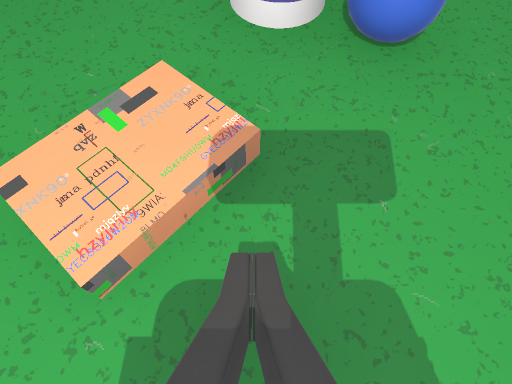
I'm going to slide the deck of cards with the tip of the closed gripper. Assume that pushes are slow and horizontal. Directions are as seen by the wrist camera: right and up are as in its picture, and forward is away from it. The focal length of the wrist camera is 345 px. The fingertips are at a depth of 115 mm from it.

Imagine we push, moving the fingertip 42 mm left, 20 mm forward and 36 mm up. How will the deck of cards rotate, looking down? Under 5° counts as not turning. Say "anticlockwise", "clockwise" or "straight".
straight
